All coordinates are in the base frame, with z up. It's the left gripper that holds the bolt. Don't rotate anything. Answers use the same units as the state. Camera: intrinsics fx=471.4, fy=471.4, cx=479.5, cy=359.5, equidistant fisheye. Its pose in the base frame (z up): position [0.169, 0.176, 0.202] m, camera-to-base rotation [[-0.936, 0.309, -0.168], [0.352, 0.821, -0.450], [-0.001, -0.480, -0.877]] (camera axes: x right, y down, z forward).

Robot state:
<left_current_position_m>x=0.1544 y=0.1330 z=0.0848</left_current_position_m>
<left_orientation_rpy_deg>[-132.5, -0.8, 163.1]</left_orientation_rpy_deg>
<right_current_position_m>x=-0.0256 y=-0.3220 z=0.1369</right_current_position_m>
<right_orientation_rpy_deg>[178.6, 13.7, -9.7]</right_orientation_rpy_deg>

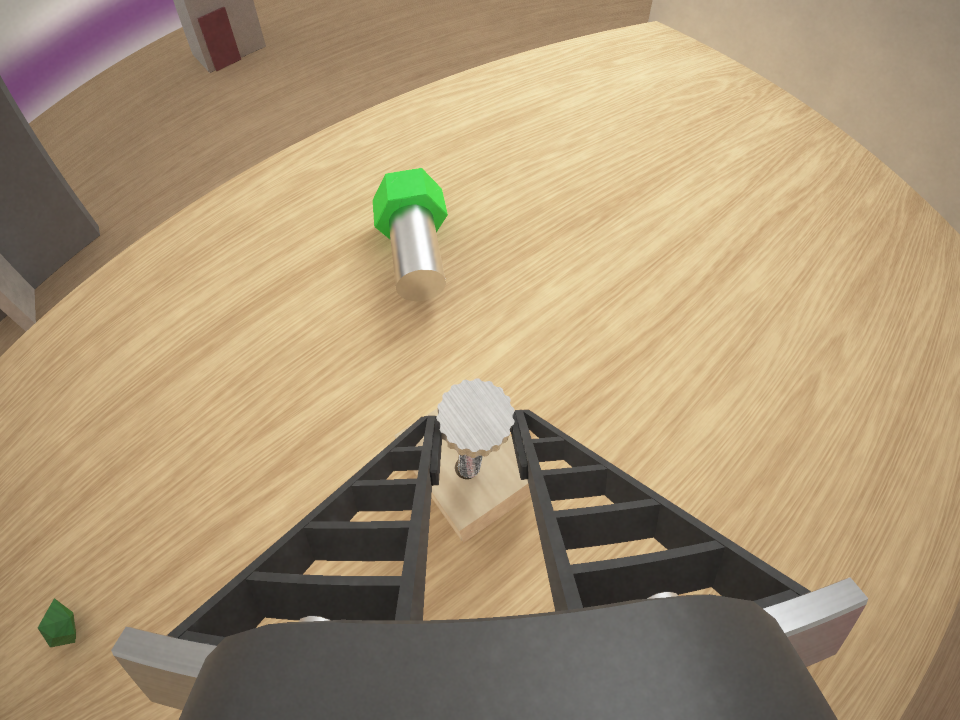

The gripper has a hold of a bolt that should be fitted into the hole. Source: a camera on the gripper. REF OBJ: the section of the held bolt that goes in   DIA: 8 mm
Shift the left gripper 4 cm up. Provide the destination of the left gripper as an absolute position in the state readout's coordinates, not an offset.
x=0.1544 y=0.1330 z=0.1248
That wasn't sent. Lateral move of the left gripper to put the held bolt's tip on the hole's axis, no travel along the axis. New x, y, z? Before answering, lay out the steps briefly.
Now at x=0.1544 y=0.1330 z=0.0848
Move by x=0.0005 y=-0.0011 z=0.0000
x: 0.1544 + 0.0005 = 0.1549
y: 0.1330 - 0.0011 = 0.1319
z: 0.0848 + 0.0000 = 0.0848
=> x=0.1549 y=0.1319 z=0.0848
